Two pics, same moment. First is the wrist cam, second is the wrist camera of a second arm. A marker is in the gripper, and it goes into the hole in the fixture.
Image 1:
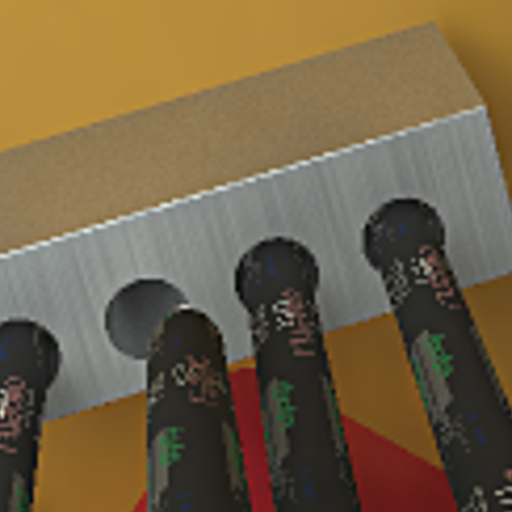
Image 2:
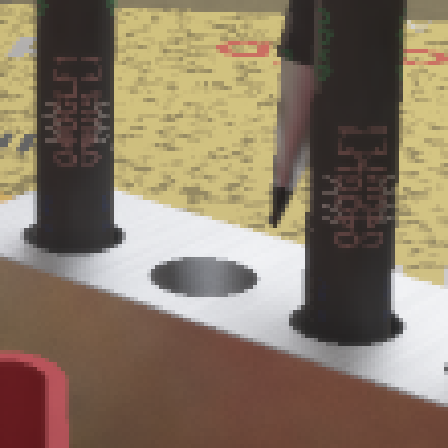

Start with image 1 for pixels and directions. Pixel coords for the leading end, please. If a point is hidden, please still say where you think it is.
(182, 304)
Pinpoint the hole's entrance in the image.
(148, 319)
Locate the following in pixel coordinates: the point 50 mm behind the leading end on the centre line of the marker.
(191, 416)
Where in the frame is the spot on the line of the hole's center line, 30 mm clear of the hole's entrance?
(147, 436)
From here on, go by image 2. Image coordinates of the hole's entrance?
(203, 276)
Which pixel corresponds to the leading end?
(273, 226)
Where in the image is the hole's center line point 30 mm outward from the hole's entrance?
(207, 77)
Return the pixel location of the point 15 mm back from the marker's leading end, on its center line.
(300, 125)
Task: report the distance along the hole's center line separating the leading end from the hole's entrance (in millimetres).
8.1 mm
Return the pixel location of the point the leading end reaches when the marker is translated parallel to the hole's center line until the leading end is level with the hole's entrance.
(271, 279)
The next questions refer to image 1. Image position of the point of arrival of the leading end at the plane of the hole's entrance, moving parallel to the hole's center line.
(180, 277)
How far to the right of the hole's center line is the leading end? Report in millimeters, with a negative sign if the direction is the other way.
6.1
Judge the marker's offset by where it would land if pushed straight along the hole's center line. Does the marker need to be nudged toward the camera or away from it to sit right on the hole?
Away from it
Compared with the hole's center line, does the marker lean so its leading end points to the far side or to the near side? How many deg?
Far side, 17 degrees
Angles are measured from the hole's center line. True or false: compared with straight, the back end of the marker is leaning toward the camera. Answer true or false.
true
